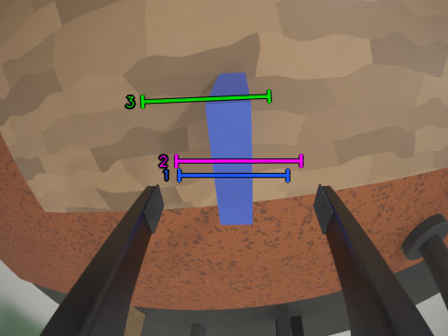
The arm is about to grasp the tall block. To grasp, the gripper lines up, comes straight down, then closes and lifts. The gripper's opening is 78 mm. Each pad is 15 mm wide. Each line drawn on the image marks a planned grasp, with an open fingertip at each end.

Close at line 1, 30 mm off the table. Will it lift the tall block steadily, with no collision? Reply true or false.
true
